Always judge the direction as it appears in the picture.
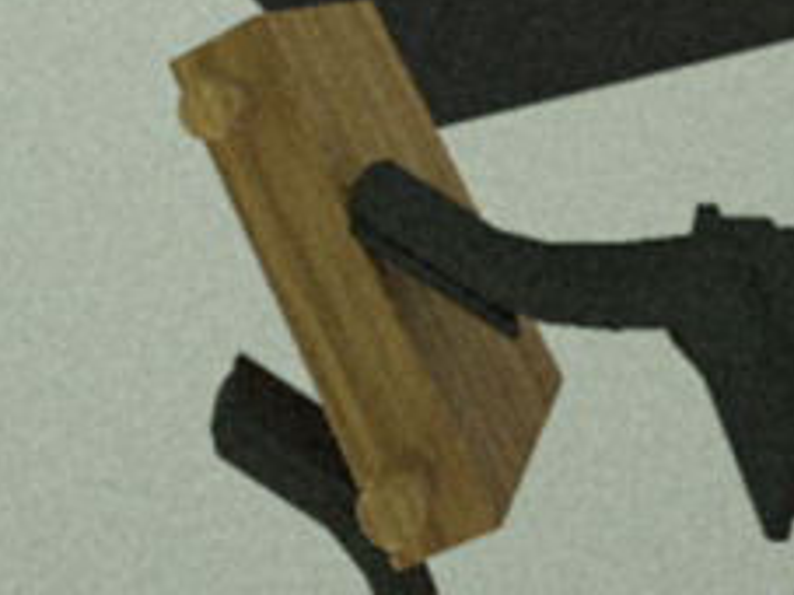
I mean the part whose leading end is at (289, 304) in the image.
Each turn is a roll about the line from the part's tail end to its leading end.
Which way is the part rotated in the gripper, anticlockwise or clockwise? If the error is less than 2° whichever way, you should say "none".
clockwise
